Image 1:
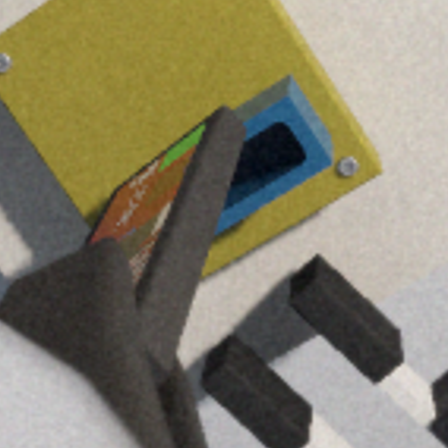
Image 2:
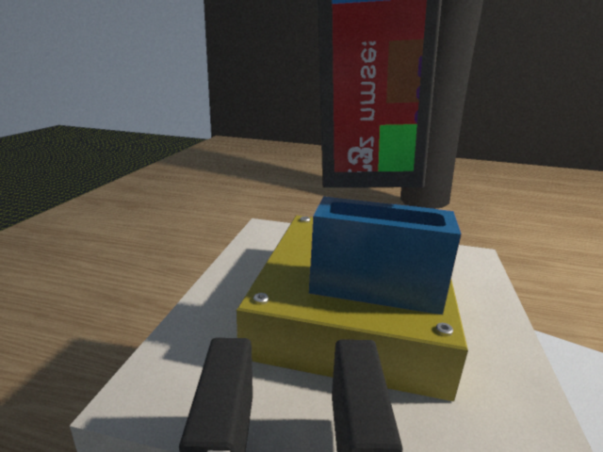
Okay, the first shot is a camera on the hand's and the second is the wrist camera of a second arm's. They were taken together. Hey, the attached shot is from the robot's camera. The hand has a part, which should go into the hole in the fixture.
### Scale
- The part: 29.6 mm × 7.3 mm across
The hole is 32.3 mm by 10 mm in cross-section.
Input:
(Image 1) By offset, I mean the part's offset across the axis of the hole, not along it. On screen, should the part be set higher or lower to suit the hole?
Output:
lower
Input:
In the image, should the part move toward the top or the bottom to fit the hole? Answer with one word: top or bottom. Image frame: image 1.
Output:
bottom
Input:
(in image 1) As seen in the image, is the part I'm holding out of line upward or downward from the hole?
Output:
upward
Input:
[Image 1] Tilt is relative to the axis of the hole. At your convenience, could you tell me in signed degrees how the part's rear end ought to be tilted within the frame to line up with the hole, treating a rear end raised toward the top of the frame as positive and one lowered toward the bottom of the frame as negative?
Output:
+5°
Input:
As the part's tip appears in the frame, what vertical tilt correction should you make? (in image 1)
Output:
Tip tilted down
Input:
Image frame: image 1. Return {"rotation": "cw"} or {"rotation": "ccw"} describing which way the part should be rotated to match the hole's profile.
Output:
{"rotation": "cw"}
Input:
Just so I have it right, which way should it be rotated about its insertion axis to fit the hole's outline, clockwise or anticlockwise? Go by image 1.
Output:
Clockwise
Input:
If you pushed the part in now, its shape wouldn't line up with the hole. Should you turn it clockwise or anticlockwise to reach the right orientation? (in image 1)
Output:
Turn it clockwise.
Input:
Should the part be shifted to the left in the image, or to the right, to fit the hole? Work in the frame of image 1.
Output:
It should be shifted to the right.
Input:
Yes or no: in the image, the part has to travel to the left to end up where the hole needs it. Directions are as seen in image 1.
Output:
No
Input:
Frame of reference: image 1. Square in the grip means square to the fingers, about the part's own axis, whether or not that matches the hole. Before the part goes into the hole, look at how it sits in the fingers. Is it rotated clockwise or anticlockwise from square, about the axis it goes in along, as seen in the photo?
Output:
It's rotated anticlockwise from square.
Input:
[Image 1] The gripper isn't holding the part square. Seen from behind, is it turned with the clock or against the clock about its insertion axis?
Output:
It's turned against the clock.
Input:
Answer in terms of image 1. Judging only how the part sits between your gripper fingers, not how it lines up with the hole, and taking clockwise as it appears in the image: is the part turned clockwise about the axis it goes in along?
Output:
No
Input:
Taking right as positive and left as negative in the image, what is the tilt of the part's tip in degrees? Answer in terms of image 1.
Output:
2°
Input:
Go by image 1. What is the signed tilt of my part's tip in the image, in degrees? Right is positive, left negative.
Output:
2°
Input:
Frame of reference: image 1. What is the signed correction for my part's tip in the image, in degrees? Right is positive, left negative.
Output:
-2°
